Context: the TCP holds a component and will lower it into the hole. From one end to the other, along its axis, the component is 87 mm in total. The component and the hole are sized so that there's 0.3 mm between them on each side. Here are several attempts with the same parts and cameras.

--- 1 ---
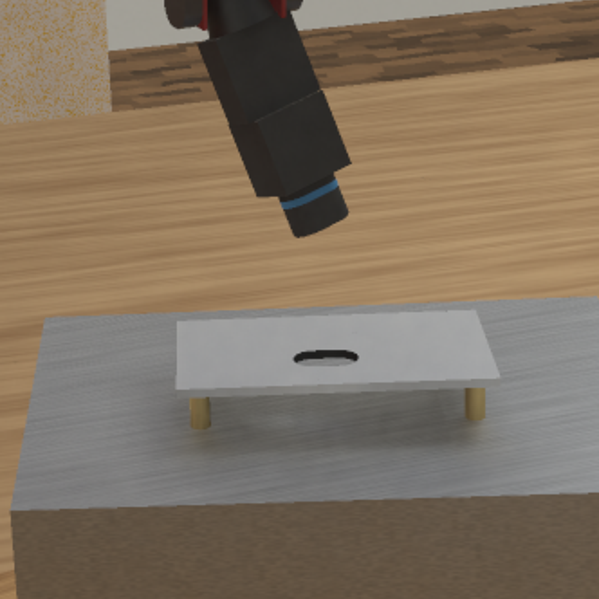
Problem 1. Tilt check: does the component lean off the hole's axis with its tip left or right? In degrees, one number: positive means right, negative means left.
19
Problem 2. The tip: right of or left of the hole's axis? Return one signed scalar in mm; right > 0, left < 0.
0
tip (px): [321, 225]
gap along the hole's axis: 32 mm

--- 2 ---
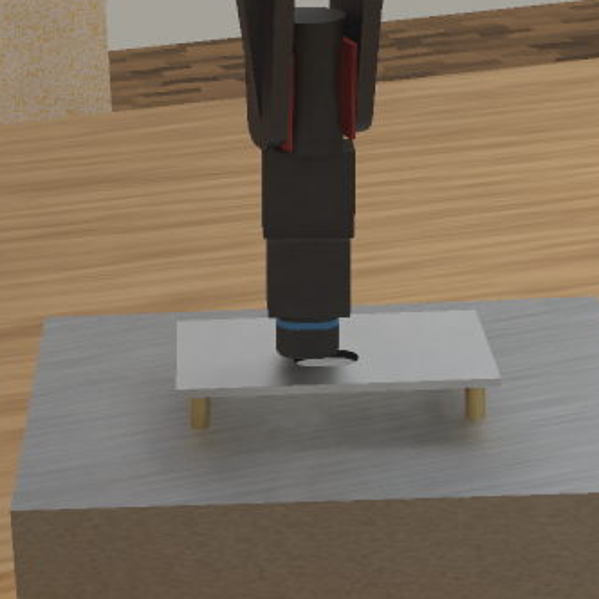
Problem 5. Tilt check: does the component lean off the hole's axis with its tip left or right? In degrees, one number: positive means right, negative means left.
-2
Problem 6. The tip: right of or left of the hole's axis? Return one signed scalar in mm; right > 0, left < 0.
-5
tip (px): [307, 351]
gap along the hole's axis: 1 mm

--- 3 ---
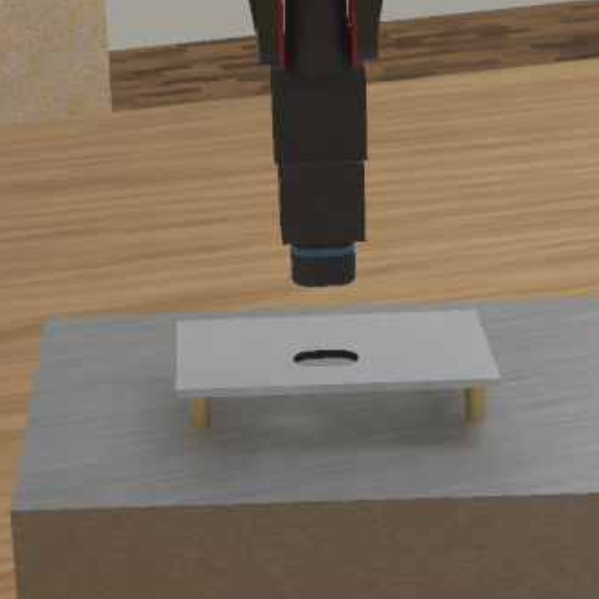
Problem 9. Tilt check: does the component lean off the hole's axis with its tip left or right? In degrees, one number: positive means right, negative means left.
0
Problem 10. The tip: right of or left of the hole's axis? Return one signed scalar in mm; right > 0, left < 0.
0
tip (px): [323, 279]
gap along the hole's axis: 21 mm

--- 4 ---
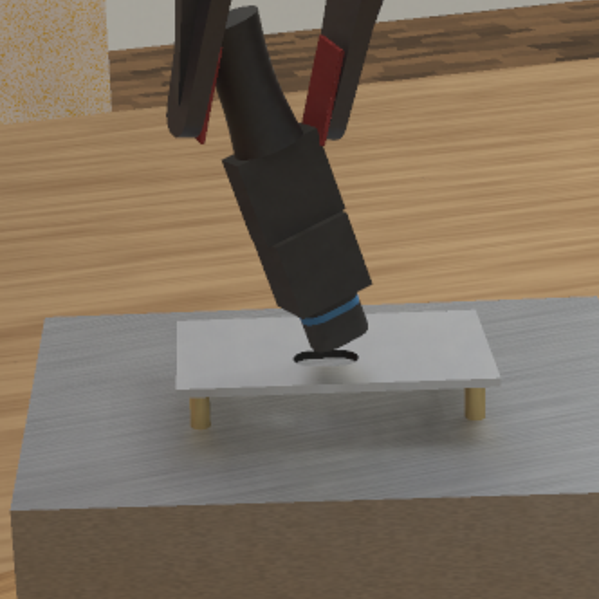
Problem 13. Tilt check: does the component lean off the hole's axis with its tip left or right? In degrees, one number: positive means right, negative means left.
17
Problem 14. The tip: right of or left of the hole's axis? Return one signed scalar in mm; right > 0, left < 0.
4
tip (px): [340, 338]
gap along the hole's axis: 5 mm

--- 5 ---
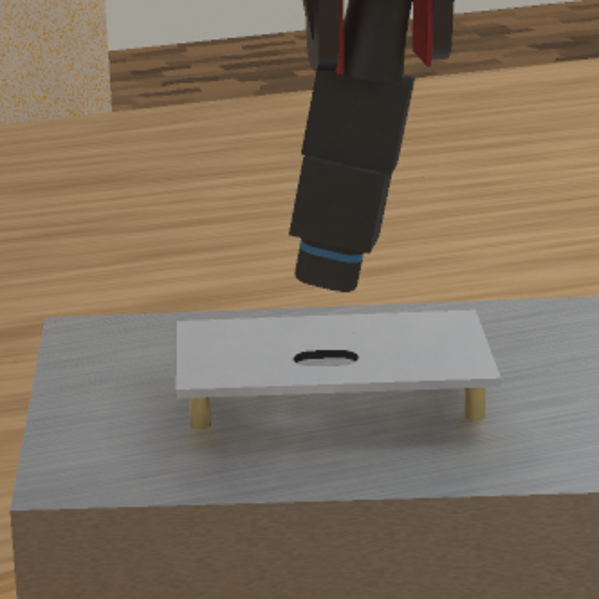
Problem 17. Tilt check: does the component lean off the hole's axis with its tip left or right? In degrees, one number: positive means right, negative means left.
-12
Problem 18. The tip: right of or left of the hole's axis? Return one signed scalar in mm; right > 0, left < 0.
0
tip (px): [325, 282]
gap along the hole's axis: 21 mm

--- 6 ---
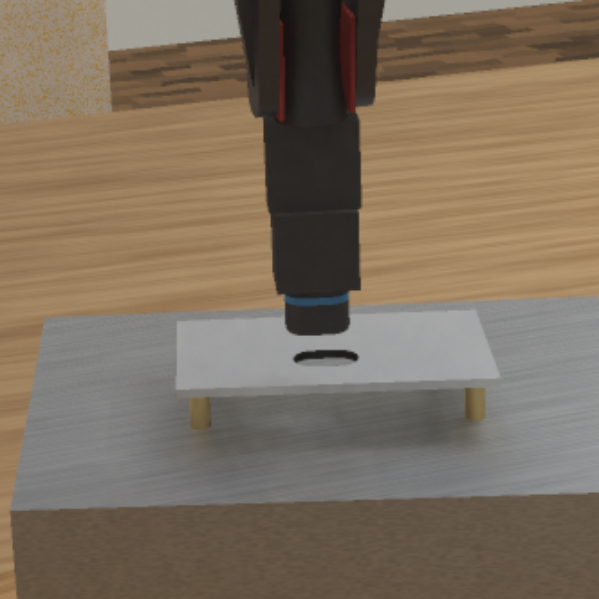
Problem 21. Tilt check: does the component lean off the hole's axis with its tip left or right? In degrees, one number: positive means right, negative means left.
0
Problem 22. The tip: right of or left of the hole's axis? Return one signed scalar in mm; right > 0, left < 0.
-2
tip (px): [317, 328]
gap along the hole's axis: 10 mm

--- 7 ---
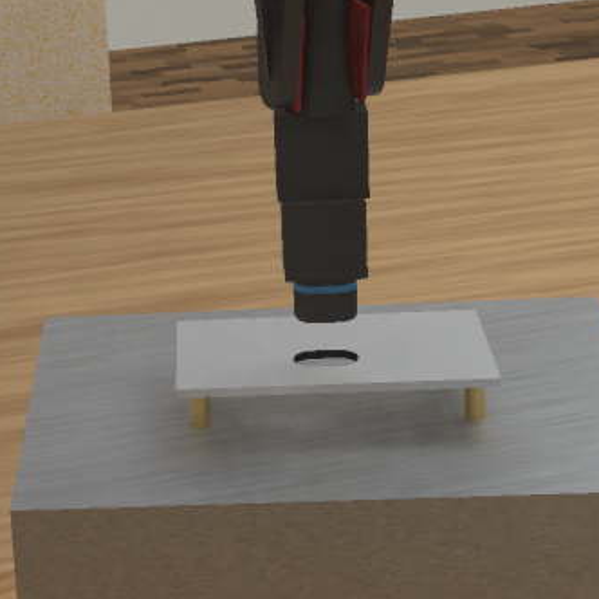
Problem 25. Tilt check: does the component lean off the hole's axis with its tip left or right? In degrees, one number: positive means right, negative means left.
0
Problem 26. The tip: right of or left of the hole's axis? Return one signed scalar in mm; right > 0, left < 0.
0
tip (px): [325, 315]
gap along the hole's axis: 10 mm

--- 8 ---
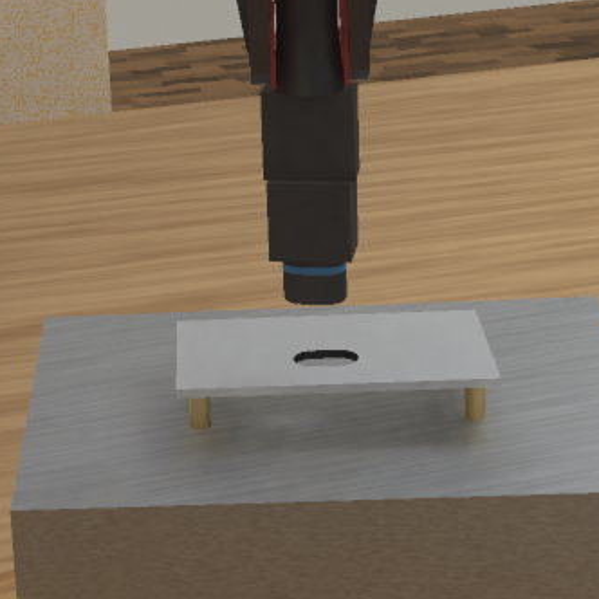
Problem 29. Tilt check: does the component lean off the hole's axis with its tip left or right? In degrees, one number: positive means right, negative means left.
0
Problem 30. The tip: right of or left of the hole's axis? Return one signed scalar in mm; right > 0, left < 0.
-2
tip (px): [315, 298]
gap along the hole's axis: 16 mm
